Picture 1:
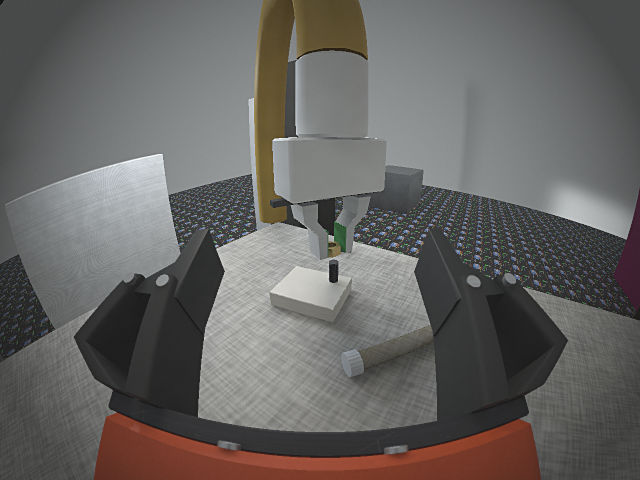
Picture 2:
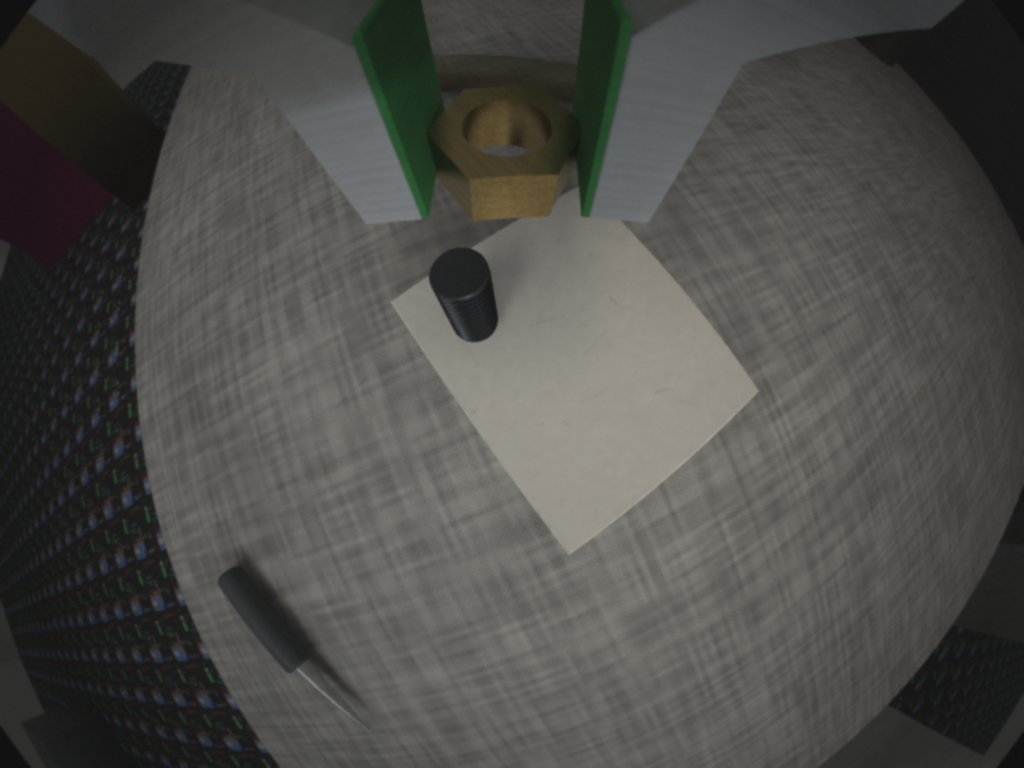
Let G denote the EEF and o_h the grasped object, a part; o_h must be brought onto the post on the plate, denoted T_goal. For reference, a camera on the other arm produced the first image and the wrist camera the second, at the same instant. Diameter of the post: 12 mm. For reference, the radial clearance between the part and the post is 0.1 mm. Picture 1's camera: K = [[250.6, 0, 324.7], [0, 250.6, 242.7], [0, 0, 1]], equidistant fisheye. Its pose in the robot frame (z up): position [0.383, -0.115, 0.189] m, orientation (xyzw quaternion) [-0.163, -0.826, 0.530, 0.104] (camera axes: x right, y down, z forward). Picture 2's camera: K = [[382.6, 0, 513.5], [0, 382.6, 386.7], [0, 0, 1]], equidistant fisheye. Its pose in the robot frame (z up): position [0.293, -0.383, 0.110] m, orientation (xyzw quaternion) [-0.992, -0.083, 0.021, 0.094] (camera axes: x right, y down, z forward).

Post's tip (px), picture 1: [333, 261]
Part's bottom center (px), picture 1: [331, 253]
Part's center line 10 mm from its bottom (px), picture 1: [330, 245]
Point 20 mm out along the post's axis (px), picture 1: [334, 246]
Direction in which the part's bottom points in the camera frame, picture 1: [0.09, 0.91, 0.41]
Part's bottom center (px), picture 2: [505, 171]
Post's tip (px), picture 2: [458, 272]
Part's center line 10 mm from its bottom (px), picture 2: [506, 126]
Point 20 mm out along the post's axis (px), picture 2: [437, 208]
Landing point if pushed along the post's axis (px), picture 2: [509, 231]
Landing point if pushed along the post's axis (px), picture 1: [331, 267]
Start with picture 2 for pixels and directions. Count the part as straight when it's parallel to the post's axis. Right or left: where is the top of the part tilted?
right
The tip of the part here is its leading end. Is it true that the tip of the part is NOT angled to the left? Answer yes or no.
no
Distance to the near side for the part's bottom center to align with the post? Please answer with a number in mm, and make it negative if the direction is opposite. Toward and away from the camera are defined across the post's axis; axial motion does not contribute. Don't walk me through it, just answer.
+7
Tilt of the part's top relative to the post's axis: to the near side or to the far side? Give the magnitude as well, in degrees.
Near side, 3°
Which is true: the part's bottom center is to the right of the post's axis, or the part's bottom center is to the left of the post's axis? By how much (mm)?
Right, 11 mm
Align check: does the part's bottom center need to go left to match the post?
Yes
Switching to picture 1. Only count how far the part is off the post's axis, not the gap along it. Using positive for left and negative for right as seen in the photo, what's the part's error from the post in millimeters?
+3 mm
